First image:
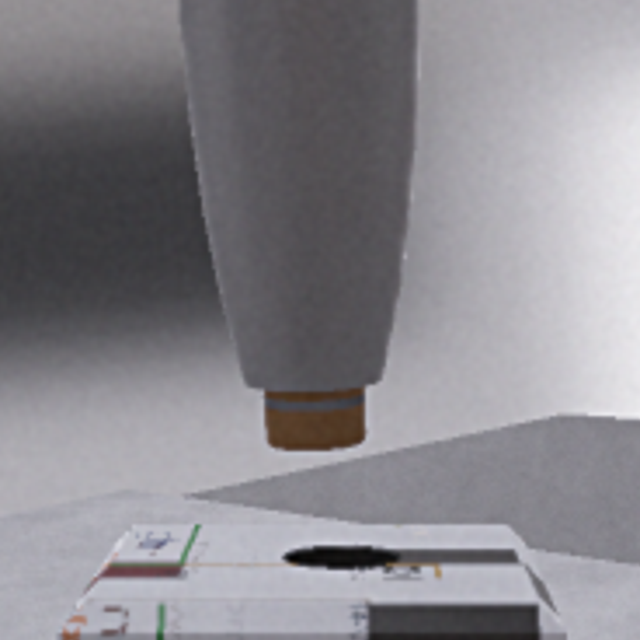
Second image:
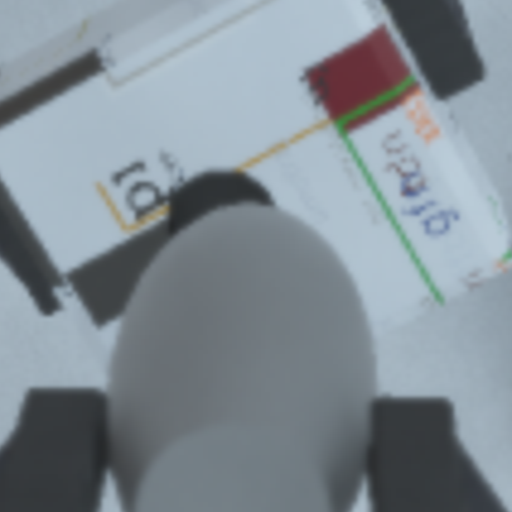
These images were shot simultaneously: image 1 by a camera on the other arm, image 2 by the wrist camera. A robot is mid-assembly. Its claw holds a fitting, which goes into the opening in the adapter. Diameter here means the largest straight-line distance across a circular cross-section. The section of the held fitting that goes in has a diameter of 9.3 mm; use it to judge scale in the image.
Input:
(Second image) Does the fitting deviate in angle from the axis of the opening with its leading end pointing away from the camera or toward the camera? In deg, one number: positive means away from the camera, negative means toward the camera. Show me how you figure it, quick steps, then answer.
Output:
If it were straight, the fitting would be seen about 16° from end-on
It's seen about 13° from end-on
Its rear end leans 16 - 13 = 3° toward the camera, so its leading end points away from the camera
So: 3
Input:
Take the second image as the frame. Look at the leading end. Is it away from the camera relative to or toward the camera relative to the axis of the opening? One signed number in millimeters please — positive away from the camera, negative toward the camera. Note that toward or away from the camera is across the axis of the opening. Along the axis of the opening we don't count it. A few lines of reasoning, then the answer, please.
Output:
The second image: leading end at (252, 259), opening at (222, 223)
The first image: leading end at (316, 442), opening at (342, 556)
Let g be the gap along the axis, d the offset away from the second image's camera, and s the offset to the right in the second image
s ≈ 3.2 mm
In the second image it looks 3.0 mm out along the axis: 0.26 g + 0.96 d - 0.02 s = 3.0
In the first image it looks 10.5 mm out along the axis: 0.98 g + 0.17 d + 0.12 s = 10.5
Solving: g = 10.3 mm, d = 0.4 mm
So: 0.4
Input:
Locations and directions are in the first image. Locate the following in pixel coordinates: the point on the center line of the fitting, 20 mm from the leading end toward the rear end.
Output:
(307, 219)
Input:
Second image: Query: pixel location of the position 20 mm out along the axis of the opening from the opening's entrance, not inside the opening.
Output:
(215, 281)
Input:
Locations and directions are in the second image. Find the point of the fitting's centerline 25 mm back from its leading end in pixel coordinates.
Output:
(247, 324)
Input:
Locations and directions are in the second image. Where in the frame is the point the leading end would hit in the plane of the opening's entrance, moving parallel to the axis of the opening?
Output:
(255, 230)
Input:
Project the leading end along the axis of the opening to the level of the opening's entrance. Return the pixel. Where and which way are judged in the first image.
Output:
(316, 552)
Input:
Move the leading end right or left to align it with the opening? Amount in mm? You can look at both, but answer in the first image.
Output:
2.4 mm right
